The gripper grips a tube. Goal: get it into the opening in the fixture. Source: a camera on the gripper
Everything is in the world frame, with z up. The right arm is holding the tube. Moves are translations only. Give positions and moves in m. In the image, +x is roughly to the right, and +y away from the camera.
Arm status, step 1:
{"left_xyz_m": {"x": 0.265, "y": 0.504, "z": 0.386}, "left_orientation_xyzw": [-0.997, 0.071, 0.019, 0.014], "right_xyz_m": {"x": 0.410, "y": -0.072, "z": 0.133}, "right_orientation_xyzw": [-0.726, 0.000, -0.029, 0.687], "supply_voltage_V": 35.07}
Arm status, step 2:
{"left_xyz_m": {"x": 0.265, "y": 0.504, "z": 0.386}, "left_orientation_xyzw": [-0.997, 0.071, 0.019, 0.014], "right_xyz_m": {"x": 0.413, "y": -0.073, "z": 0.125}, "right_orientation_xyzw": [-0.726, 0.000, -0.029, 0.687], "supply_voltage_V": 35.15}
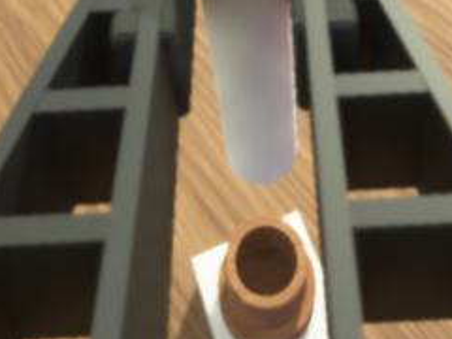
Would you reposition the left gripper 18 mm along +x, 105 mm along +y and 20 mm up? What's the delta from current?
{"x": 0.018, "y": 0.105, "z": 0.020}
